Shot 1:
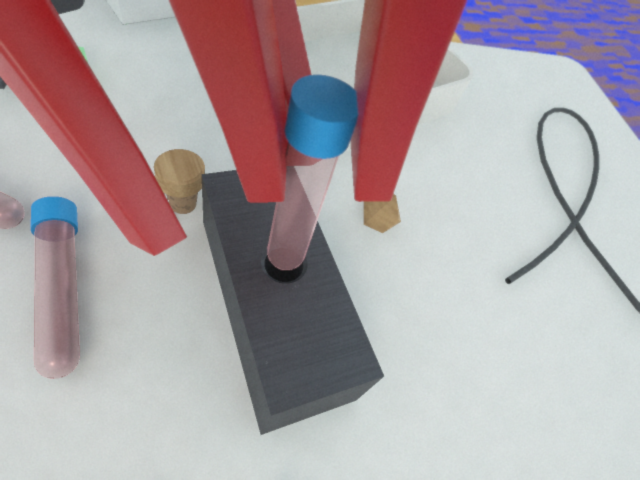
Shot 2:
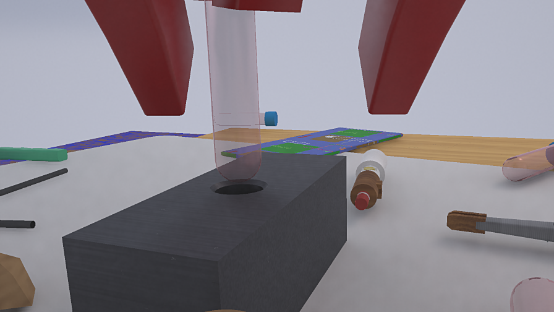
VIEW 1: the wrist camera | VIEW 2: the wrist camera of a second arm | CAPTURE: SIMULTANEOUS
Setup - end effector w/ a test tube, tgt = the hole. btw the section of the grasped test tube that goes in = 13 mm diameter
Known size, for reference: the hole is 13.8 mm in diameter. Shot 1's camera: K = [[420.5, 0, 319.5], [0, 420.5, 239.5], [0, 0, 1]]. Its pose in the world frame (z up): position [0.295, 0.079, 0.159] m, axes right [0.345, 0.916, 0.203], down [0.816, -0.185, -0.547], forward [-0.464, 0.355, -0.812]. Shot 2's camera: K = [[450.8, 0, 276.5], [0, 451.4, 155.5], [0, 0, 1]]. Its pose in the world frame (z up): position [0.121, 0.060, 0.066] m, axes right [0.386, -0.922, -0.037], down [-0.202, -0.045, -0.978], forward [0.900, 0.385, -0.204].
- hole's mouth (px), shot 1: [284, 262]
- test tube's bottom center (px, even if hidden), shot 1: [284, 260]
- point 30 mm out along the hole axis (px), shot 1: [298, 211]
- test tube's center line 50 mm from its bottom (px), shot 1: [311, 159]
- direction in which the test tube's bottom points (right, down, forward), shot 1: [-0.20, 0.55, 0.81]
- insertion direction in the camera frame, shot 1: [-0.20, 0.55, 0.81]
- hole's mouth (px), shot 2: [239, 186]
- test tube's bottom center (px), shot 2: [239, 181]
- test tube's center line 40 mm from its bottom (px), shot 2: [231, 34]
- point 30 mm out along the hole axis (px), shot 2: [233, 78]
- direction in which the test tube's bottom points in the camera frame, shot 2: [0.04, 0.98, 0.20]
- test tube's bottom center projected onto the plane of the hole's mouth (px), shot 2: [239, 186]
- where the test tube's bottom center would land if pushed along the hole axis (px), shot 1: [283, 262]

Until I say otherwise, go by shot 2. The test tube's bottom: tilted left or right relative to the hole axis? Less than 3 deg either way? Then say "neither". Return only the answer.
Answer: neither
